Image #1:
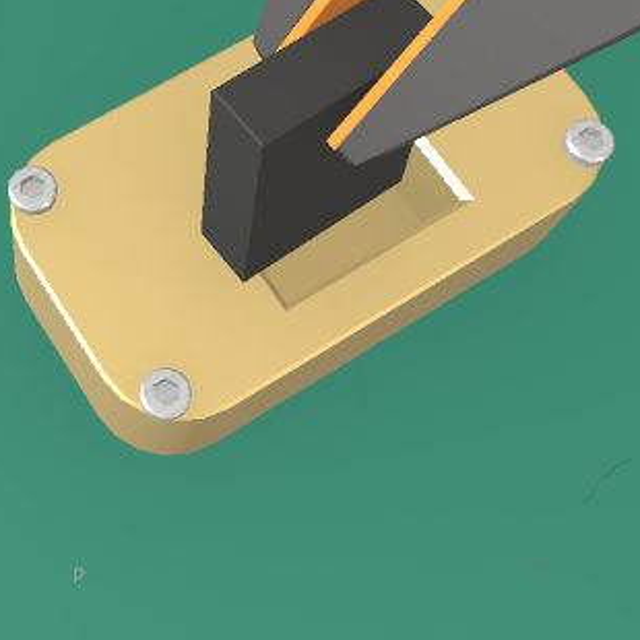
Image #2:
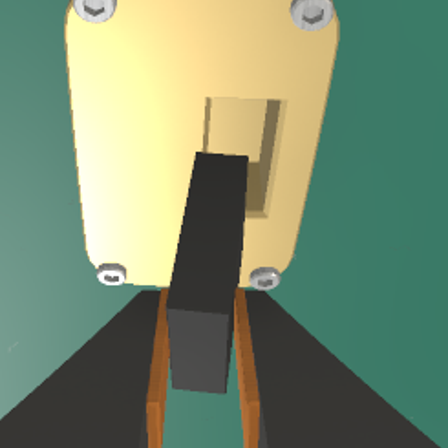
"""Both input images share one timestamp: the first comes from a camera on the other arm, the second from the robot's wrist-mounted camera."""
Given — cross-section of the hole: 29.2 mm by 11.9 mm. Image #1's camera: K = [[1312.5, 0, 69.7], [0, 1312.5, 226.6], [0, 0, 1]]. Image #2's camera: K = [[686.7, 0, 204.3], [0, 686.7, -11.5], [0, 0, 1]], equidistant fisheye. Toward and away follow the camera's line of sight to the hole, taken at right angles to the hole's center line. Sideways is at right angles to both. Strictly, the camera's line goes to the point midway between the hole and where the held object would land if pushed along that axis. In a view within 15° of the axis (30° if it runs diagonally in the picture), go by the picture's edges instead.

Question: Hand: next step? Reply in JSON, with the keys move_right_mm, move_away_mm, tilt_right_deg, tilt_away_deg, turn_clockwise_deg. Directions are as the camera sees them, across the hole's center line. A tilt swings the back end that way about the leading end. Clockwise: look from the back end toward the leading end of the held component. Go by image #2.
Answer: {"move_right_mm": 3.8, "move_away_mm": -6.5, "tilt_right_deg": 7, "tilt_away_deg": 1, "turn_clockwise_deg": 3}
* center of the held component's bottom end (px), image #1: (301, 207)
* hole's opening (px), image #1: (350, 213)
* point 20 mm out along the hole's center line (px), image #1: (384, 148)
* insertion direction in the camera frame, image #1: [-0.01, 0.39, 0.92]
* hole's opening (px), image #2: (239, 163)
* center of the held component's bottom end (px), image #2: (221, 203)
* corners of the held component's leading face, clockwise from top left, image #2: (196, 150), (248, 154), (242, 249), (197, 245)
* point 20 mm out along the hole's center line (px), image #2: (244, 249)
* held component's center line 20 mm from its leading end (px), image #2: (208, 290)
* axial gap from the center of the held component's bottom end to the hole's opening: 3.9 mm
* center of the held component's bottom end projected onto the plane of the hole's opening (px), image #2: (220, 188)
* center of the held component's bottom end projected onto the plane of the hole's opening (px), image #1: (296, 219)
